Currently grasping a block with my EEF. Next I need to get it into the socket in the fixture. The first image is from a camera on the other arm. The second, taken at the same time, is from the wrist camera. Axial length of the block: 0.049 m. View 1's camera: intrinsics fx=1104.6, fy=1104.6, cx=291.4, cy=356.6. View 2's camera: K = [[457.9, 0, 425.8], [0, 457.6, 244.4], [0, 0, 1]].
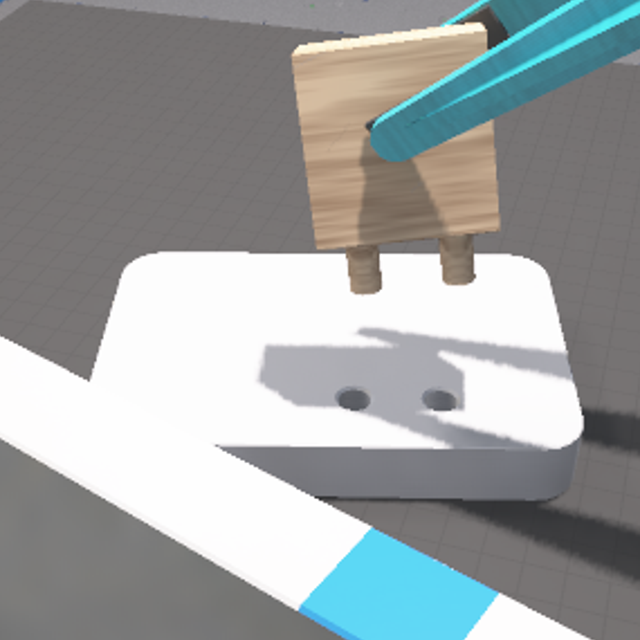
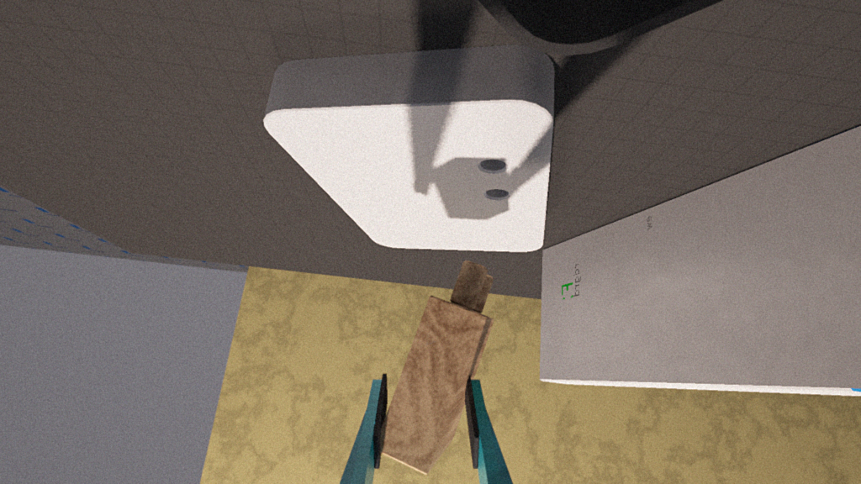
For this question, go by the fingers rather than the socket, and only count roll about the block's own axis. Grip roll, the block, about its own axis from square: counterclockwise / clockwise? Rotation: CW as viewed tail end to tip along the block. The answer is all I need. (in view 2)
Counterclockwise
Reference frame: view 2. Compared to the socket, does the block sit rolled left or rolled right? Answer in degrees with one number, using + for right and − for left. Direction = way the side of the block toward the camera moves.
1
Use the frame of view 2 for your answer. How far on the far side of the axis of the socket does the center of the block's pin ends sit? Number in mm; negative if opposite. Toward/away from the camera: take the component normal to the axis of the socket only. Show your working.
View 2: tip at (480, 269), socket at (495, 181)
View 1: tip at (412, 286), socket at (397, 398)
Let g be the gap along the axis, d the offset away from view 2's camera, and s the offset to the right in view 2
s ≈ -2.7 mm
In view 2 it looks 24.1 mm out along the axis: 0.9 g + 0.44 d = 24.1
In view 1 it looks 2.0 mm across the axis (right is positive): -1.0 d - 0.05 s = 2.0
Solving: g = 27.7 mm, d = -1.9 mm
Answer: -1.9
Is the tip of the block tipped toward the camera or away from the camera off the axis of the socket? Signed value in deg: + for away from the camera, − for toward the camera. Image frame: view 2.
-9
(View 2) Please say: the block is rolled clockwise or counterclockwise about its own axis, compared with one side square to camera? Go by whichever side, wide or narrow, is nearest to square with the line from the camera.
Counterclockwise
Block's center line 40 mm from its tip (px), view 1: (392, 87)
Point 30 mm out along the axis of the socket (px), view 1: (403, 284)
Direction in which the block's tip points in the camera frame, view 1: [0.13, 0.92, 0.36]
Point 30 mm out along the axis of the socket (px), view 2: (489, 279)
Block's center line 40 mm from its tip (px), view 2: (430, 410)
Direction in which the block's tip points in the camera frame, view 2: [0.35, -0.93, 0.10]
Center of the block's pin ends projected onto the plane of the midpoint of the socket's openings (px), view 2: (486, 178)
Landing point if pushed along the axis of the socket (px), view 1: (407, 391)
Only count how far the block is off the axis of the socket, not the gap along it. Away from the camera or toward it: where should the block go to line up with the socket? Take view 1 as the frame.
Toward it
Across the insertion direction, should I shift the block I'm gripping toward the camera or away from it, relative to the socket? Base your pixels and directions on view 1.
I should shift it toward the camera.
